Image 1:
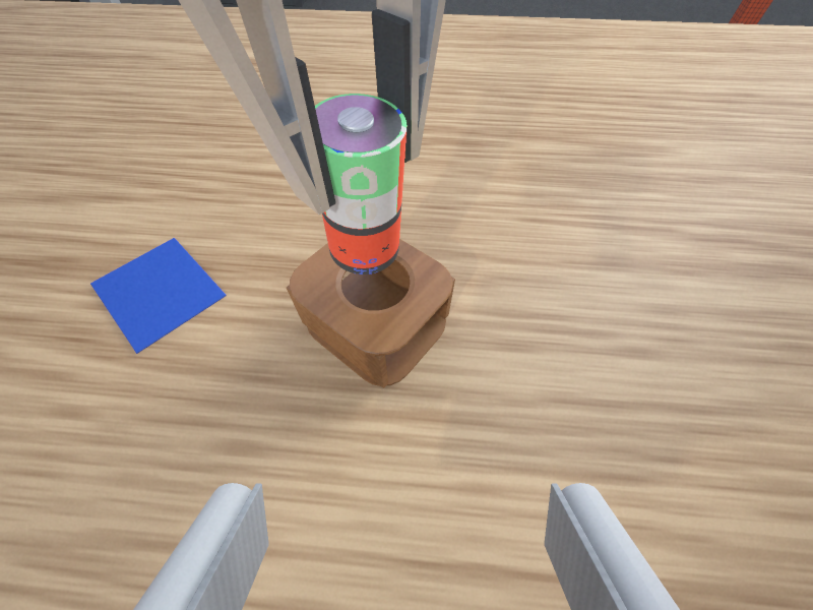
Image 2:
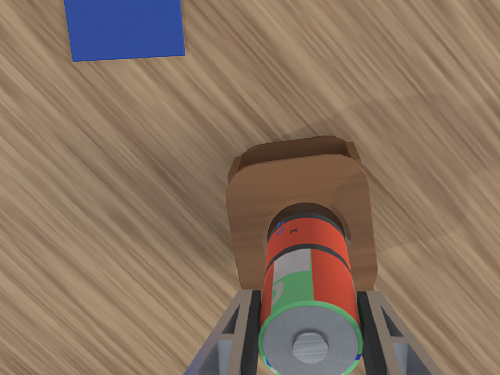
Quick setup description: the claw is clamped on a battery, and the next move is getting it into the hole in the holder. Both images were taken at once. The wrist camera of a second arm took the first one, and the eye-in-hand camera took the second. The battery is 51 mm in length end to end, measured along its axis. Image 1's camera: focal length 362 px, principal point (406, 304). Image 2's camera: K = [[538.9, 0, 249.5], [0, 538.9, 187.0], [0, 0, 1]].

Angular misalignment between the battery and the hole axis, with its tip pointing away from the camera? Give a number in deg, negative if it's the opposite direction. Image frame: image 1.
4

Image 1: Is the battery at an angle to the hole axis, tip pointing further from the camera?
Yes

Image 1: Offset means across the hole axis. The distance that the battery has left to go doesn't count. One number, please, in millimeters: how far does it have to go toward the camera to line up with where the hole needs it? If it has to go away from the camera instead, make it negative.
+3.5 mm

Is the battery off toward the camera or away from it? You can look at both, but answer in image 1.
away

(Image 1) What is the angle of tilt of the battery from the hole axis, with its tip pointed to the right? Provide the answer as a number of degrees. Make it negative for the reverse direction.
-3

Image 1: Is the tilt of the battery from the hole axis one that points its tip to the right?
No

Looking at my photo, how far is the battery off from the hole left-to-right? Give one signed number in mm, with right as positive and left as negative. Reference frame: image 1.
-2.6 mm
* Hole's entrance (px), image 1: (375, 280)
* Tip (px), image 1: (364, 246)
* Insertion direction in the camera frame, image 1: [0.00, 0.55, 0.83]
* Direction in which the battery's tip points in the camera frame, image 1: [-0.06, 0.49, 0.87]
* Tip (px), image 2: (306, 247)
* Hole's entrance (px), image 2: (305, 239)
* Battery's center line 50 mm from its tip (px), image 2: (310, 345)
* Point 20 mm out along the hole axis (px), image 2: (307, 263)
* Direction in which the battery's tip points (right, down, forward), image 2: [0.08, -0.38, 0.92]
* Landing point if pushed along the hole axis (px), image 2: (305, 228)
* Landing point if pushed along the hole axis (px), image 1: (368, 274)
